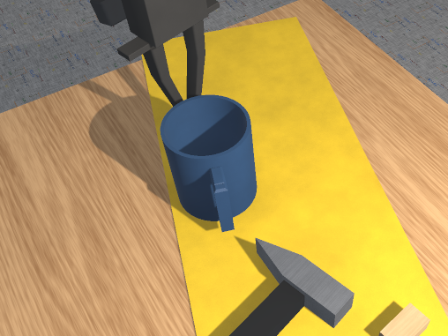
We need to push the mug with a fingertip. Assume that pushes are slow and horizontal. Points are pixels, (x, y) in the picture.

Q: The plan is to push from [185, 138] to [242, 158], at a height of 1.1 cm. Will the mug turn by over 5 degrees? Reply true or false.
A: true
